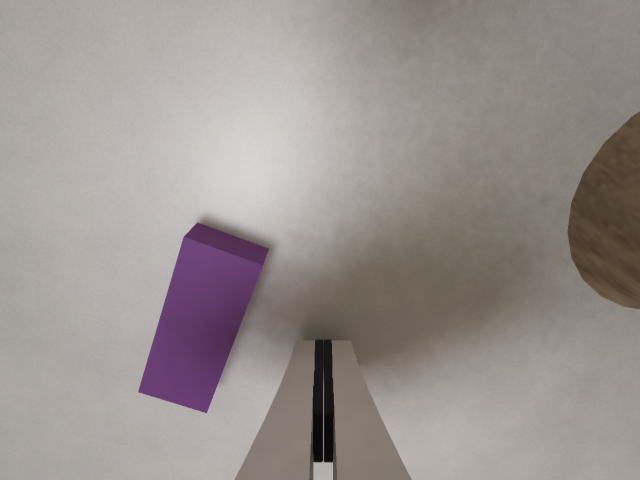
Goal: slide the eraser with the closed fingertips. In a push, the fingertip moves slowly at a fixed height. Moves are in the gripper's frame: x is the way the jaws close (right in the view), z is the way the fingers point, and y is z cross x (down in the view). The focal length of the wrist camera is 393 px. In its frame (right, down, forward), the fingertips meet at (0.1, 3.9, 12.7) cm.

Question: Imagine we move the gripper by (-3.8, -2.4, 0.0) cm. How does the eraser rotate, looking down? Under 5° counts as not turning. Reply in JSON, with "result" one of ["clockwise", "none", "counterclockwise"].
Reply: {"result": "counterclockwise"}
